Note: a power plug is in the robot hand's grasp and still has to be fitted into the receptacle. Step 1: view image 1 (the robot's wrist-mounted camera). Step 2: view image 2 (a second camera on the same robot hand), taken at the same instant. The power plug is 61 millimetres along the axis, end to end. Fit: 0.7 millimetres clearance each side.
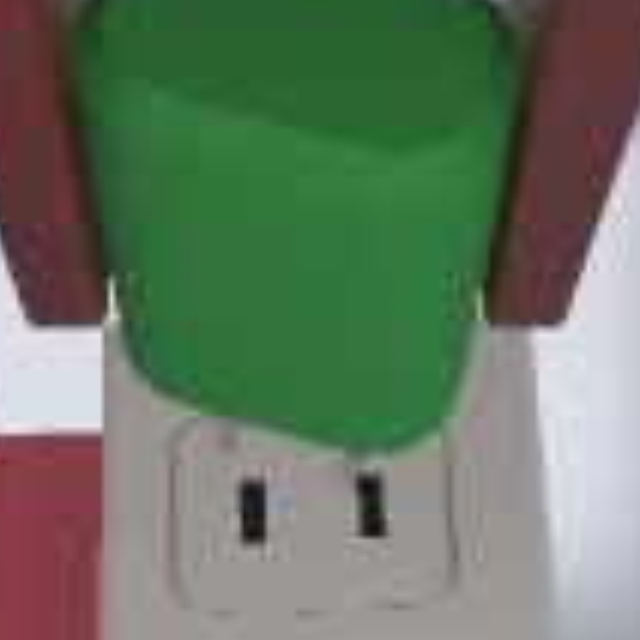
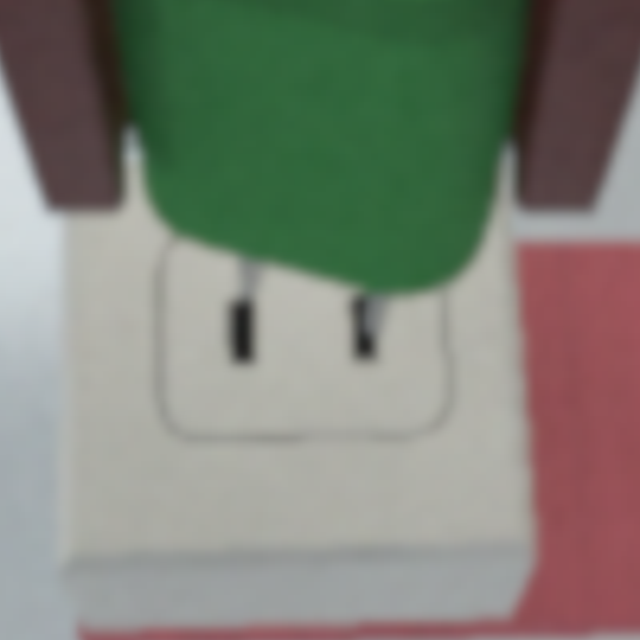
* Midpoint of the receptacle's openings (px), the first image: (312, 508)
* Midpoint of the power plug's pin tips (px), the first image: (295, 443)
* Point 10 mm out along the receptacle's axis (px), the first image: (311, 461)
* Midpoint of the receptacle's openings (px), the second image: (303, 330)
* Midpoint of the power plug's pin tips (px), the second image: (319, 290)
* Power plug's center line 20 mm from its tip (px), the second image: (319, 185)
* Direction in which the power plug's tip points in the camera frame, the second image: [0.00, 0.26, 0.97]
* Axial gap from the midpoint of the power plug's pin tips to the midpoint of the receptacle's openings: 12.1 mm
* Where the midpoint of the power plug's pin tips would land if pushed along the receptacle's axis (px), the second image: (318, 338)
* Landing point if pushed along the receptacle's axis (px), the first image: (297, 501)
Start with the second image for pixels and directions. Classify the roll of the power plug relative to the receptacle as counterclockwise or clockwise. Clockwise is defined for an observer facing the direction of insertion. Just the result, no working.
Clockwise
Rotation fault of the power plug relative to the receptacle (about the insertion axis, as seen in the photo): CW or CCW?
CW
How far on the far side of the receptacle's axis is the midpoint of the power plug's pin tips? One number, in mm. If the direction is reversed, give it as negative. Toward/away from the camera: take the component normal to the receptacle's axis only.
-0.8
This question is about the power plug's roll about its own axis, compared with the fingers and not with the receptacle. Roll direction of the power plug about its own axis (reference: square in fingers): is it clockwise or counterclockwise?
Clockwise
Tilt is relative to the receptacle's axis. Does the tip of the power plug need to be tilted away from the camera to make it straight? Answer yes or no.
yes
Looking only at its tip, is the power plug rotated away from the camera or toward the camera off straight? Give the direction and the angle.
Toward the camera, 3.6°
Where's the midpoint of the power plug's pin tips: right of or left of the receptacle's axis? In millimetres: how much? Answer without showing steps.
1.6 mm right
